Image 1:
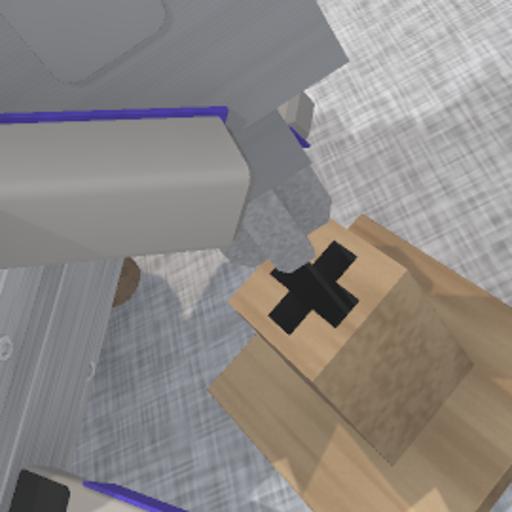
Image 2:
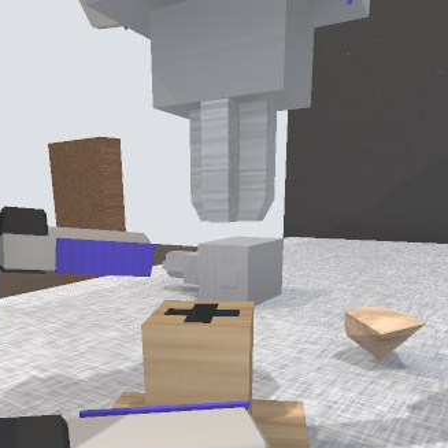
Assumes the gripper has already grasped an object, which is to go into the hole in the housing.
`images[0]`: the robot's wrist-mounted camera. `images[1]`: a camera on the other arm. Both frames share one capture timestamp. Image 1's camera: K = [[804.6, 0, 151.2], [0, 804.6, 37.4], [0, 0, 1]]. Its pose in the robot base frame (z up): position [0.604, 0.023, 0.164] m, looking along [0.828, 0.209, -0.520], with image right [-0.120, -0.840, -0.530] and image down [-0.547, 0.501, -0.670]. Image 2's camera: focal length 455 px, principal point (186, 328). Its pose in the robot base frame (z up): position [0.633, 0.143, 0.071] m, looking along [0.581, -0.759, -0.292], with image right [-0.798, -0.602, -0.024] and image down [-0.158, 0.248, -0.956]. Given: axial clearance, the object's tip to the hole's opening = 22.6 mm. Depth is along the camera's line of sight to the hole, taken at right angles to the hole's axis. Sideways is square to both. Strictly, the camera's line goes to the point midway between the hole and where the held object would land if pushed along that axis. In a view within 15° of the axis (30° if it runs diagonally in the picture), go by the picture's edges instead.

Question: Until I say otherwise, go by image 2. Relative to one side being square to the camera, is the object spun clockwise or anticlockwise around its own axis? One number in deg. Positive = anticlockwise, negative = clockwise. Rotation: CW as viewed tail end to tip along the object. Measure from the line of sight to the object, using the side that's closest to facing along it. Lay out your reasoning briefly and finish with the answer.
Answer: Across its tip, its midline runs from (205, 221) to (259, 221)
Square to the camera, that would run from (202, 221) to (261, 220)
So it's rolled about 24° clockwise
Answer: -24
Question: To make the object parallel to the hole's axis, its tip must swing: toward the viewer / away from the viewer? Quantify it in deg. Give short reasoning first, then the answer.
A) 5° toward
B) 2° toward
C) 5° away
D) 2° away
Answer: If it were straight, the object would be seen about 86° from end-on
It's seen about 88° from end-on
Its tail end leans 88 - 86 = 2° away from the viewer, so its tip points toward the viewer
Answer: D
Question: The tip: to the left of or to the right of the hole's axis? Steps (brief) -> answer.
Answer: Tip at (231, 221), hole at (202, 312)
Gap along the axis ≈ 22.6 mm
Pushed straight in, it lands at (231, 312)
Its miss has a component of 29.0 px to the right
Scale that way ≈ 3.94 px/mm
Offset = 29.0 / 3.94 = 7.4 mm
Answer: right
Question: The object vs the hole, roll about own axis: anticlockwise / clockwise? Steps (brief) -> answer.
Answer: Across its tip, its midline runs from (205, 221) to (259, 221)
Matched to the hole, that would run from (202, 221) to (261, 220)
So it's rolled about 19° clockwise
Answer: clockwise
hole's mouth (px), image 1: (312, 286)
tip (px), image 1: (286, 234)
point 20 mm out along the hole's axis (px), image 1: (262, 226)
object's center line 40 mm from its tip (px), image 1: (162, 67)
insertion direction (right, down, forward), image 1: [0.53, 0.67, 0.52]
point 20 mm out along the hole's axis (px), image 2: (201, 232)
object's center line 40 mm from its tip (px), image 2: (233, 31)
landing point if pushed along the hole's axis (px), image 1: (342, 304)
